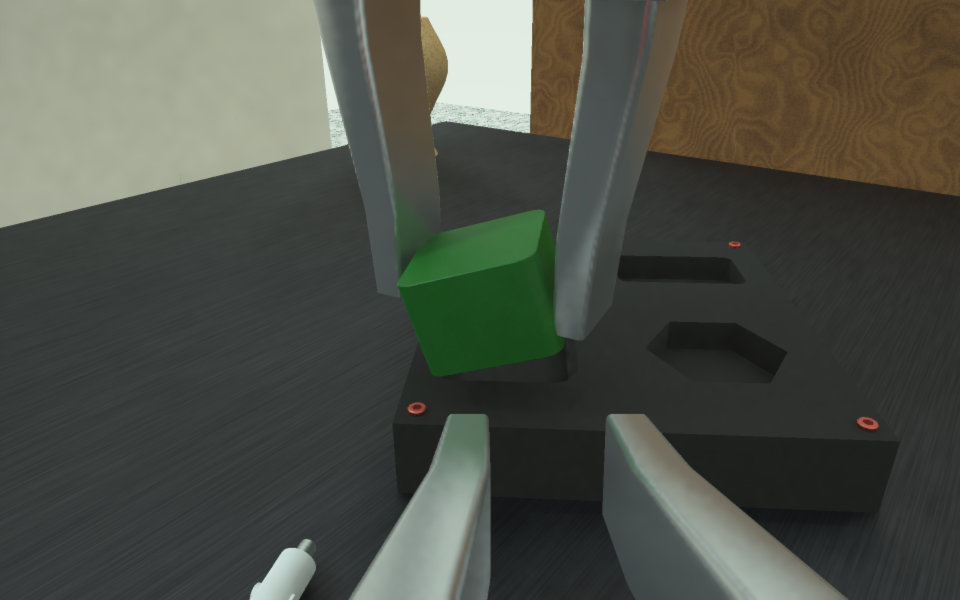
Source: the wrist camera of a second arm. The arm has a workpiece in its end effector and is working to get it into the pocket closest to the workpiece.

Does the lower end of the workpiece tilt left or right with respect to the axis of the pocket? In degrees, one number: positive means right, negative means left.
16.7

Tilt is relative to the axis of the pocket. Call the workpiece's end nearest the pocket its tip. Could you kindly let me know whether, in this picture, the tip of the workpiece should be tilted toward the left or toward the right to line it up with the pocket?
The tip should be tilted toward the left.

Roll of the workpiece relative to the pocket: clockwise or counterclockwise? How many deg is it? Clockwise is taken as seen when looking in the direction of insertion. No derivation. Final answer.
clockwise, 5.1°

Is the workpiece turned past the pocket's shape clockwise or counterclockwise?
clockwise

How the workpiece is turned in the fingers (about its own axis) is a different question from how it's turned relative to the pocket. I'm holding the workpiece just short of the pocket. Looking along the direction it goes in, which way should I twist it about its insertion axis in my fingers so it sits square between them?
Clockwise

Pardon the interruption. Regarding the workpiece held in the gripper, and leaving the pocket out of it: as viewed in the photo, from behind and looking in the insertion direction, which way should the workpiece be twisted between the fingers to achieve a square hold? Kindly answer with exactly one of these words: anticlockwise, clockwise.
clockwise

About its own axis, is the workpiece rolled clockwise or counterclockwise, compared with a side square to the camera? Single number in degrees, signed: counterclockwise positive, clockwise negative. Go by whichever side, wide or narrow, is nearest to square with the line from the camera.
-15.8

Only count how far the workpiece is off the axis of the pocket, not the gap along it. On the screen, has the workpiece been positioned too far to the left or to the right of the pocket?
It has been positioned too far to the left.

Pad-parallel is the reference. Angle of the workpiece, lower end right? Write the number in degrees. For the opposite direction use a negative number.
15.8

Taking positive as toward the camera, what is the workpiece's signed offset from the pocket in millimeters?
+21.3 mm

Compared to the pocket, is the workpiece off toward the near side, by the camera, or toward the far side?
Toward the near side, 21.3 mm.

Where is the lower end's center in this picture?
(503, 332)

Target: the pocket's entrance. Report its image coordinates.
(505, 344)

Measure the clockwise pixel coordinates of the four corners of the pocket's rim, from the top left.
(449, 314), (566, 317), (572, 379), (434, 375)

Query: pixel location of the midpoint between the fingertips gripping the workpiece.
(492, 297)

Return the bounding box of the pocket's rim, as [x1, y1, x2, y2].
[434, 314, 572, 379]

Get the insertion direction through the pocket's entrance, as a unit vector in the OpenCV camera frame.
[0.01, 0.90, 0.43]

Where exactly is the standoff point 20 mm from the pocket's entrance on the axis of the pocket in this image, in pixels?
(506, 284)

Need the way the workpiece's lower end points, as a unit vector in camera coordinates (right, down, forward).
[0.30, 0.87, 0.39]

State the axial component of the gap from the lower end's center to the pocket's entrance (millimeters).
15.2 mm

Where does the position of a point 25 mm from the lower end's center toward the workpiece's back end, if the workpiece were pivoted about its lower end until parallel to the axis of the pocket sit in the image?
(503, 245)

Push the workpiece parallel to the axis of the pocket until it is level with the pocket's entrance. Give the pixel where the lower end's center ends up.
(502, 381)
